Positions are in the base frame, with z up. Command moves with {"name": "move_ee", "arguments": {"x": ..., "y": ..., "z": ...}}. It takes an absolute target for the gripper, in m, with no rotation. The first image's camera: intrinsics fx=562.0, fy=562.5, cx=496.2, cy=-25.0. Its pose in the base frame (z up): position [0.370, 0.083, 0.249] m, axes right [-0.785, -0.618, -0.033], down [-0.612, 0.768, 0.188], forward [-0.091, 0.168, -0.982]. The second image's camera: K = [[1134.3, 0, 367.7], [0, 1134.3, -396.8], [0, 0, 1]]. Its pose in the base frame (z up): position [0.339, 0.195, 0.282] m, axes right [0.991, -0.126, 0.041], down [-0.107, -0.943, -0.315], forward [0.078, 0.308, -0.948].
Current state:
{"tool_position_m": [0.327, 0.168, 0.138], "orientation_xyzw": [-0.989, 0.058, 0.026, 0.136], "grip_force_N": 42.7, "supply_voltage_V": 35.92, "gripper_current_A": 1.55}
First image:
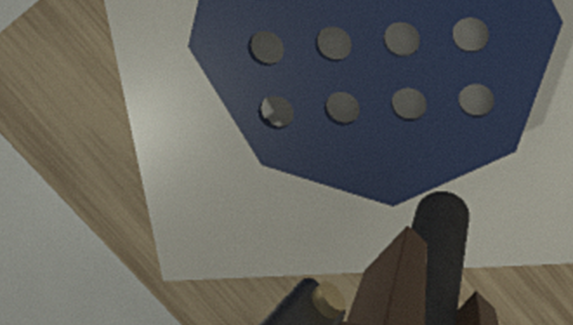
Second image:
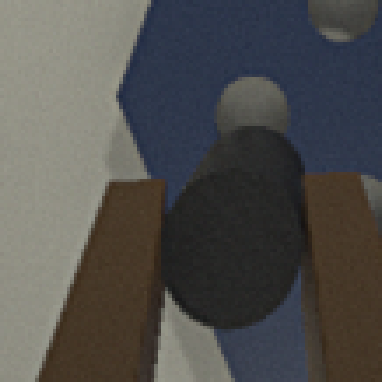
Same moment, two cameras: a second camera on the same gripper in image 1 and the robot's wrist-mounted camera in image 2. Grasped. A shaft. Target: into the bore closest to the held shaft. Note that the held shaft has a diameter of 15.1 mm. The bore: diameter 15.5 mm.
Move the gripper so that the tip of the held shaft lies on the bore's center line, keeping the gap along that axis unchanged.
{"name": "move_ee", "arguments": {"x": 0.322, "y": 0.168, "z": 0.138}}
